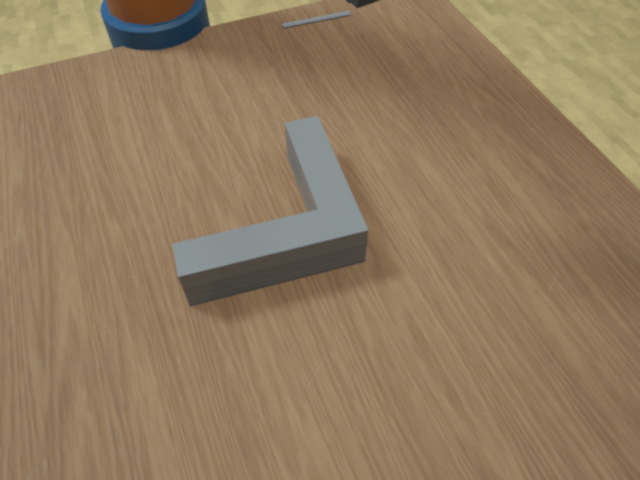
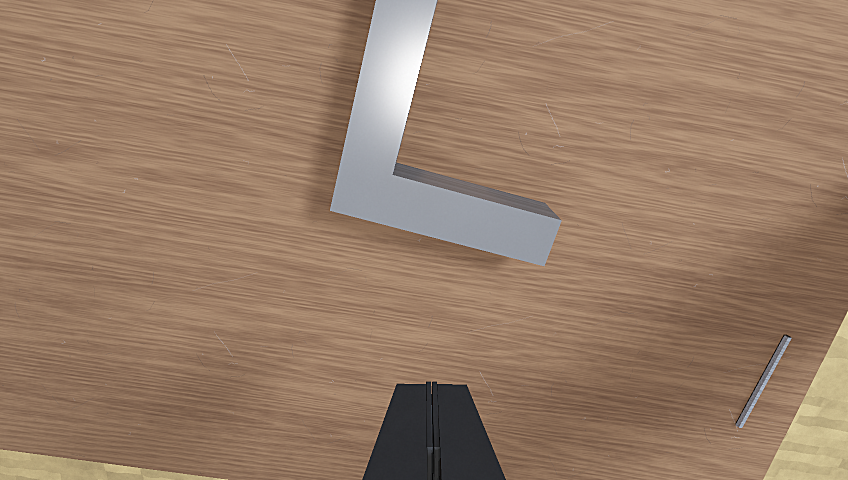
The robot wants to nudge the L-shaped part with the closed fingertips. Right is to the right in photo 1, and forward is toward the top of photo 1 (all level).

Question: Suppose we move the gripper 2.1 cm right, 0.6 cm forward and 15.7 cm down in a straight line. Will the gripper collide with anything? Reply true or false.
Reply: true
